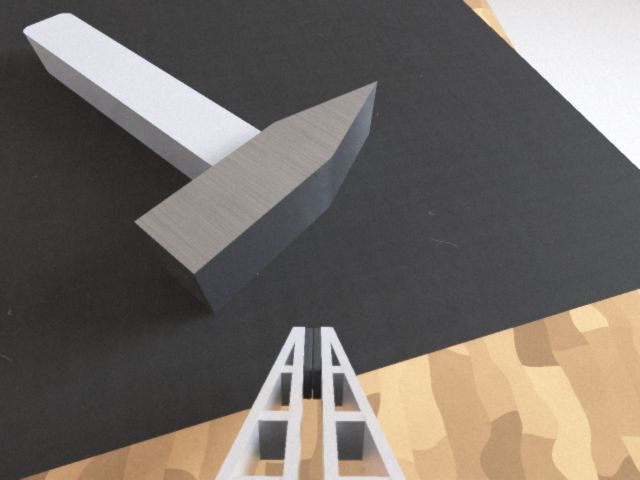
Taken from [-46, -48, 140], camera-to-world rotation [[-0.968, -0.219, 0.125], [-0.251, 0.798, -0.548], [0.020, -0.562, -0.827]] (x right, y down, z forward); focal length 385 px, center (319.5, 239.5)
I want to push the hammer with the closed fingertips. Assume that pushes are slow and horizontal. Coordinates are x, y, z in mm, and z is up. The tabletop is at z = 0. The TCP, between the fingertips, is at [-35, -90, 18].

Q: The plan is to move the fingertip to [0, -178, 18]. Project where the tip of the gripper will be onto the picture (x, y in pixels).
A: [289, 142]

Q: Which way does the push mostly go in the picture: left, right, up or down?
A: up

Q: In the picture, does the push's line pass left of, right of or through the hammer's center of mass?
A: Right of it

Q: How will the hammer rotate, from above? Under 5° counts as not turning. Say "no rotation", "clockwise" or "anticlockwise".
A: anticlockwise
